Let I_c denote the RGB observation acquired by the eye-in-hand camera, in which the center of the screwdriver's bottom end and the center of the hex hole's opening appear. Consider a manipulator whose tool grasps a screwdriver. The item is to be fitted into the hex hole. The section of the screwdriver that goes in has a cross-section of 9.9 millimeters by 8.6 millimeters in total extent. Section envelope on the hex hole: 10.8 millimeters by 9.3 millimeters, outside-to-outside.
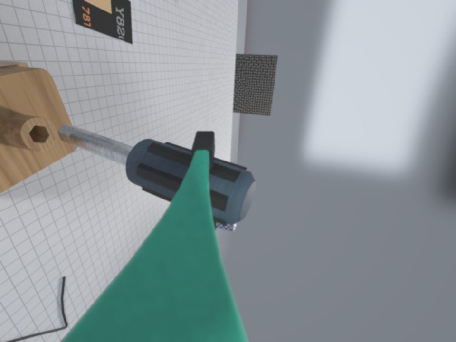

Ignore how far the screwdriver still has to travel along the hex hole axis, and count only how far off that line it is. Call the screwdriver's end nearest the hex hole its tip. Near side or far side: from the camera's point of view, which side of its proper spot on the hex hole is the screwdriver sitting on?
Near side
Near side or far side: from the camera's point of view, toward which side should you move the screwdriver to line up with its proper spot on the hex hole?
Far side
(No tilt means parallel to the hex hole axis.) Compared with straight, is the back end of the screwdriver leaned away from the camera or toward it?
Toward the camera
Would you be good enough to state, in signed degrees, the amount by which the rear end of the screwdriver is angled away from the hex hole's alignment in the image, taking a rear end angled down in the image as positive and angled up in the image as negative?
+9°
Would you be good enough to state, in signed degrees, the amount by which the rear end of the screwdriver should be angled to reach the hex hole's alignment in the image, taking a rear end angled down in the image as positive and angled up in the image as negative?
-9°
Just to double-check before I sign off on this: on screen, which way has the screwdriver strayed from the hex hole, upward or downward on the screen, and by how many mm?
Upward, 3.3 mm
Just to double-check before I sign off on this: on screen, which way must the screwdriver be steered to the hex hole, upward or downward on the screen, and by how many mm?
Downward, 3.3 mm
